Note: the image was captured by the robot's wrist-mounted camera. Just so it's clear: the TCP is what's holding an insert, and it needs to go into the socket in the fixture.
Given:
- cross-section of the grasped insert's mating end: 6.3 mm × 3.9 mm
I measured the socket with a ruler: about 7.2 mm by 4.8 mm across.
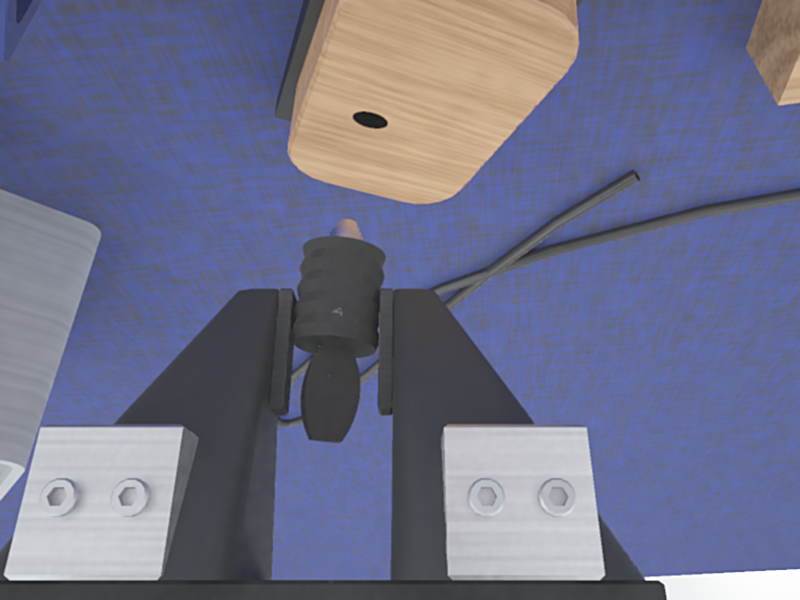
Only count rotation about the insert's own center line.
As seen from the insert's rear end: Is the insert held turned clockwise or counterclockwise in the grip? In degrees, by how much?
20° clockwise
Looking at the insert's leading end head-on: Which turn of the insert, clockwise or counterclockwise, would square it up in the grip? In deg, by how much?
20° clockwise
